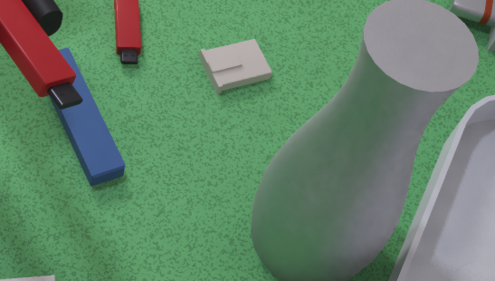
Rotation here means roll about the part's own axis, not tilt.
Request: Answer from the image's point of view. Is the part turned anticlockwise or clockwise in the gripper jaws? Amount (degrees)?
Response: Clockwise, 14 degrees
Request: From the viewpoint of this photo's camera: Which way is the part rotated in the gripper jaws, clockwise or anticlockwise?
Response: Clockwise
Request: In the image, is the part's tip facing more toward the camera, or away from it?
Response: Toward
